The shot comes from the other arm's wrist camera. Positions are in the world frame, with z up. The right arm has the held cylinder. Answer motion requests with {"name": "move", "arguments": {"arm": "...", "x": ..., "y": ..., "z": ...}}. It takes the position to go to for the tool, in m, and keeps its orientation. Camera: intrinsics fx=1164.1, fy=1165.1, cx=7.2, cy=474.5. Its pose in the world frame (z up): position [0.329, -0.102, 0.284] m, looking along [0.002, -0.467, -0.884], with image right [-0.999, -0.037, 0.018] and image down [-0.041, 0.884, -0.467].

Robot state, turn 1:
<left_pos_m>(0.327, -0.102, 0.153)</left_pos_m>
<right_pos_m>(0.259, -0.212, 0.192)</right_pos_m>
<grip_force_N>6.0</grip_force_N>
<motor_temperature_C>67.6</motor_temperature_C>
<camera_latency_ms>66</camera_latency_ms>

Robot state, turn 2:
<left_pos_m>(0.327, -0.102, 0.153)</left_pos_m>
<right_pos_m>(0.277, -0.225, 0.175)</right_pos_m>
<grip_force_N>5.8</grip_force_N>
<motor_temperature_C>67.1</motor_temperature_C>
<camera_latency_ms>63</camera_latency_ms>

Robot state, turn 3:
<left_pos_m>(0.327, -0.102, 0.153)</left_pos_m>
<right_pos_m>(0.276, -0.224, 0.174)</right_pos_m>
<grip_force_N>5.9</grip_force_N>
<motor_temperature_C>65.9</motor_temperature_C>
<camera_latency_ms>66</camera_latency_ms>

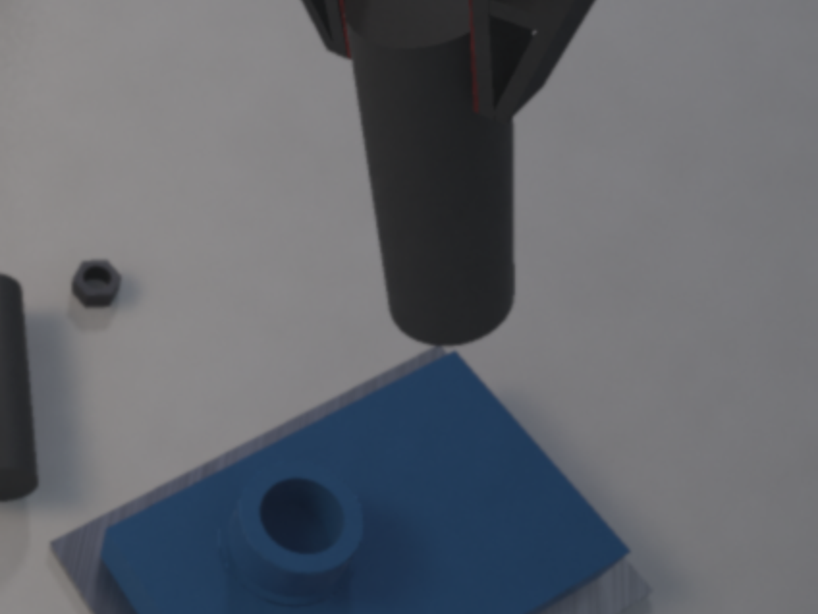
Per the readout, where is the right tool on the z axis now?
0.174 m

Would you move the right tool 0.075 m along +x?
{"name": "move", "arguments": {"arm": "right", "x": 0.351, "y": -0.224, "z": 0.174}}

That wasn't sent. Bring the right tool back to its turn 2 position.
{"name": "move", "arguments": {"arm": "right", "x": 0.277, "y": -0.225, "z": 0.175}}

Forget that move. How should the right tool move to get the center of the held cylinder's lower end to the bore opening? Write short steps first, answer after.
Now at (0.276, -0.224, 0.174)
Move by (0.003, -0.003, -0.091)
x: 0.276 + 0.003 = 0.279
y: -0.224 - 0.003 = -0.227
z: 0.174 - 0.091 = 0.083
Answer: {"name": "move", "arguments": {"arm": "right", "x": 0.279, "y": -0.227, "z": 0.083}}
